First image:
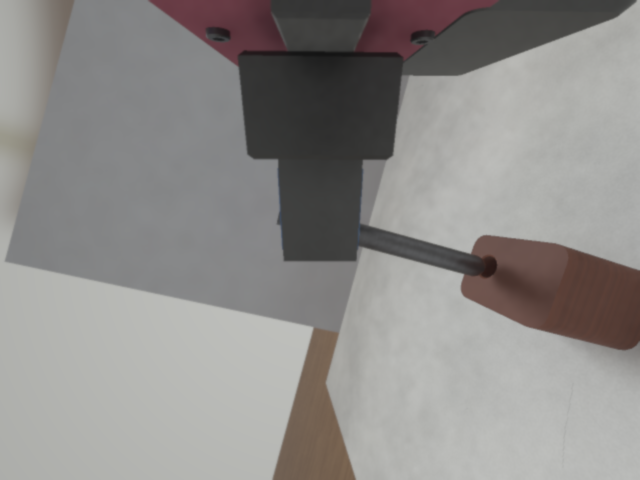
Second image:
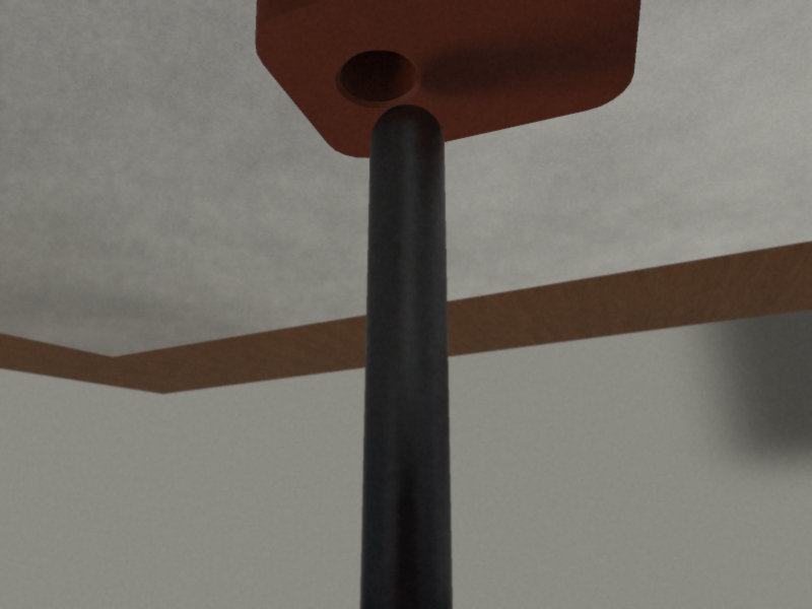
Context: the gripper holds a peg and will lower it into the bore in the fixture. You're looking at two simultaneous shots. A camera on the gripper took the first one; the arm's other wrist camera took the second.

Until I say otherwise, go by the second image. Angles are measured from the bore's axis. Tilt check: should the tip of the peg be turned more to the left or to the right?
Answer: left

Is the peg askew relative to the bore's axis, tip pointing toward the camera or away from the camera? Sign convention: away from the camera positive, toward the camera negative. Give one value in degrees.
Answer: -2

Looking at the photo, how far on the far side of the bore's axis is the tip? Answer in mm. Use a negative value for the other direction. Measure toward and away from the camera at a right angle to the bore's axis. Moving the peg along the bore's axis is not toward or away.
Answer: 0

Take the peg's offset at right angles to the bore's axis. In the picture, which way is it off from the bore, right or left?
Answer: right

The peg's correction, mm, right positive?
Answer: -3 mm
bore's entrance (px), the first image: (486, 266)
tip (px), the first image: (482, 268)
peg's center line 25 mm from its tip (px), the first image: (420, 251)
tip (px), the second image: (407, 111)
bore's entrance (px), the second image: (378, 81)
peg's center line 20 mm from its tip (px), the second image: (406, 285)
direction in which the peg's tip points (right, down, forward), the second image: [0.00, -0.96, 0.27]
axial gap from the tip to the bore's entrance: 4 mm
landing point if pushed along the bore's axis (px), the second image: (405, 80)
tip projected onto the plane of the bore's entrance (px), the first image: (491, 270)
